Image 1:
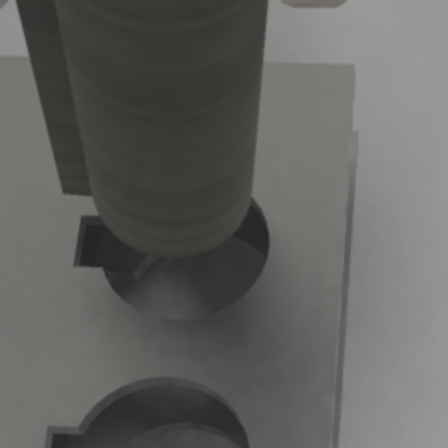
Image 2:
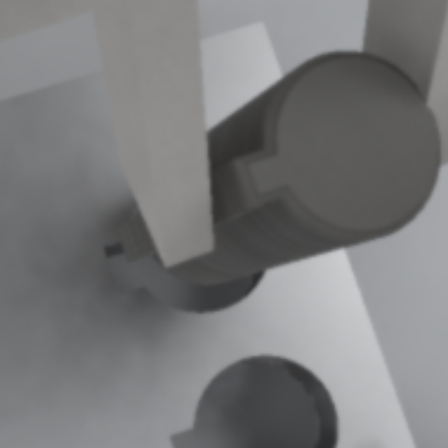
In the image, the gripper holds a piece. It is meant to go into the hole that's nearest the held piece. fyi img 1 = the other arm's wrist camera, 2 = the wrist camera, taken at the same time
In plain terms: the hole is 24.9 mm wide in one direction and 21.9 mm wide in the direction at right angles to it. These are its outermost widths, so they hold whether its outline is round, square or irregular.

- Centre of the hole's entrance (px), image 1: (184, 243)
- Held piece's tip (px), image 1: (172, 188)
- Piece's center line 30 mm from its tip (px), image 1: (164, 34)
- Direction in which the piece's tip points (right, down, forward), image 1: [-0.13, 0.25, 0.96]
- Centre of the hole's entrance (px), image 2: (200, 240)
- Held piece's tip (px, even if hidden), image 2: (202, 218)
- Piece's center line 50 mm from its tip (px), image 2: (339, 152)
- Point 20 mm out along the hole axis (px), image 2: (215, 217)
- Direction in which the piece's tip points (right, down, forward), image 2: [-0.32, 0.07, 0.94]
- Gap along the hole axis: 9 mm
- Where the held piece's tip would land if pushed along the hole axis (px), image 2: (196, 228)
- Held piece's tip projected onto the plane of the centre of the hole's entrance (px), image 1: (185, 231)

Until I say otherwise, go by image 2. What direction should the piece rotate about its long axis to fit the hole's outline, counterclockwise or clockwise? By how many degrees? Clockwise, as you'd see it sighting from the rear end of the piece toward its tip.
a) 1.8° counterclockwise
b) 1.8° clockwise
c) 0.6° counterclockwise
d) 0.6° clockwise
b

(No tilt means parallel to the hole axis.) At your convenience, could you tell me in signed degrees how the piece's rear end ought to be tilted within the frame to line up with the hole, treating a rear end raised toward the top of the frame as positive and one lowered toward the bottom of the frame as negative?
+1.7°

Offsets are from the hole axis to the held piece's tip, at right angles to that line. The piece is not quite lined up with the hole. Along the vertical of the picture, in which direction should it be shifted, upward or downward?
Downward
